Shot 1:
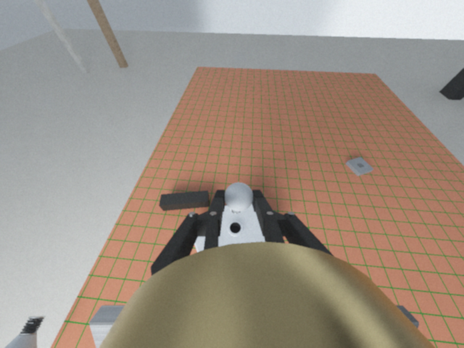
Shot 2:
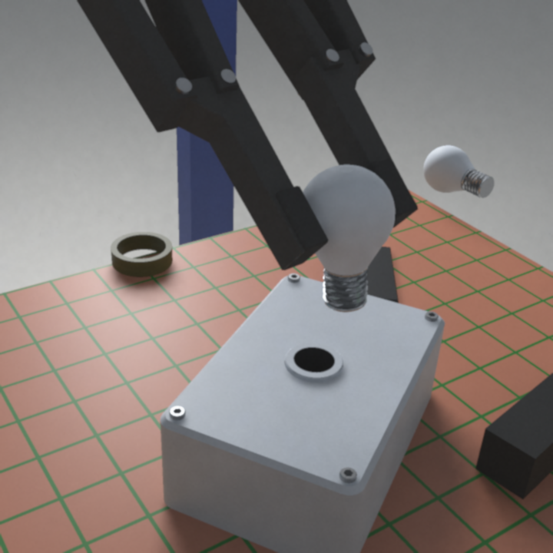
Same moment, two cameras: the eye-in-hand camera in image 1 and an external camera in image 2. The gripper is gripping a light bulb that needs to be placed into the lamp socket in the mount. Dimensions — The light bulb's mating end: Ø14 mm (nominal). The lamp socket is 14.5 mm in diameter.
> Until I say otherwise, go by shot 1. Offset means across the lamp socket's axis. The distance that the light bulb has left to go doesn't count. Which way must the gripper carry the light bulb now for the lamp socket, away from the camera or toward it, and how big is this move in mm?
Toward the camera, 12.1 mm.

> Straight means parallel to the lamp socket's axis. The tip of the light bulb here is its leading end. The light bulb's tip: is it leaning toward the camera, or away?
away

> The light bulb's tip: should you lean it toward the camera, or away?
toward

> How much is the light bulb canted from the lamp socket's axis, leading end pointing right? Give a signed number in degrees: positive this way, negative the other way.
-4

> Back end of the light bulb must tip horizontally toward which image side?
Left
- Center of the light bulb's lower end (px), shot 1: (236, 208)
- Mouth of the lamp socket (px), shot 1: (235, 227)
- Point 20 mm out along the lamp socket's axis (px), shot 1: (235, 222)
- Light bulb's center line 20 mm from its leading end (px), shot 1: (237, 201)
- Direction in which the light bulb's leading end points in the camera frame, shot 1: [-0.07, 0.55, 0.83]
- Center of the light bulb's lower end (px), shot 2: (345, 301)
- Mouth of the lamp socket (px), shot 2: (314, 359)
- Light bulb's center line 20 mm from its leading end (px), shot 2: (345, 246)
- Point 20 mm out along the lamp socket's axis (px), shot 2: (318, 312)
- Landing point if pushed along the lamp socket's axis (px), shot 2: (336, 378)
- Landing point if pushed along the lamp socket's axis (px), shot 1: (235, 218)

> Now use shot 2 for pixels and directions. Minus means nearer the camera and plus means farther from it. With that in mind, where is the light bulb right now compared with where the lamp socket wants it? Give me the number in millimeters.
-8.9 mm

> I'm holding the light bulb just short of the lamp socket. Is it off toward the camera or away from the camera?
It's off toward the camera.
